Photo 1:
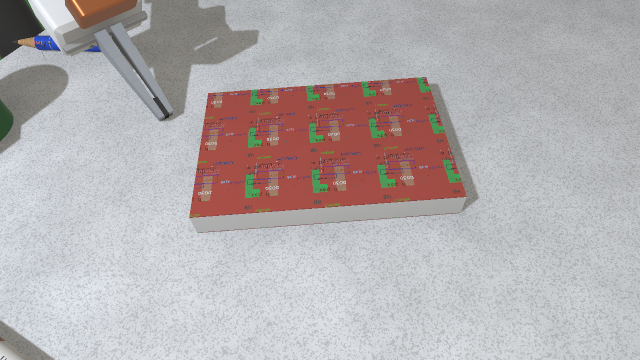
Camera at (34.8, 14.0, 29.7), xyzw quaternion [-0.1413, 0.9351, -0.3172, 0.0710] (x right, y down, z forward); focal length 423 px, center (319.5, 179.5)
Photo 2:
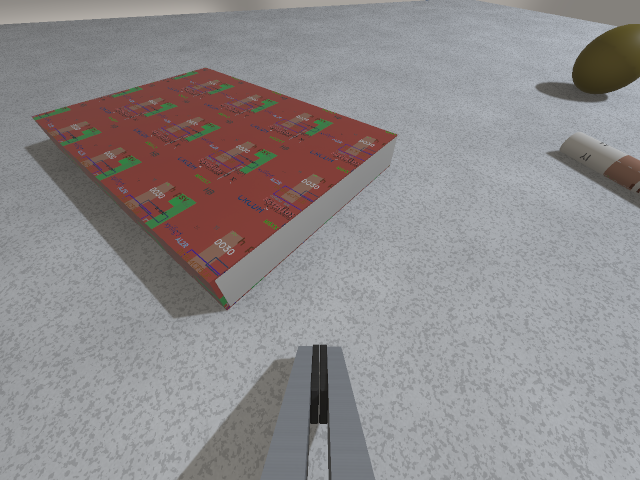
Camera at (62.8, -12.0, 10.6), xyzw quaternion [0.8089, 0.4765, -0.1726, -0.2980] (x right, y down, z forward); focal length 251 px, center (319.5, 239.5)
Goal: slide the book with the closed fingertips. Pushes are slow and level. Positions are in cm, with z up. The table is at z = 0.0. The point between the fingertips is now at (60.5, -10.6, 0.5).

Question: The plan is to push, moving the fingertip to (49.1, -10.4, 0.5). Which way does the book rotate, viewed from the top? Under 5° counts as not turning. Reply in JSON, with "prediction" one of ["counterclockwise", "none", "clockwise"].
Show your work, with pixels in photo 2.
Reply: The push goes from (319, 358) to (235, 188).
In photo 2, it goes mostly up.
The center of mass is at (212, 141). Projected to the push's height, it's at (215, 149).
The push's line passes through the center of mass.
Pushing up, through the center of mass, slides it with almost no turn.
Answer: {"prediction": "none"}
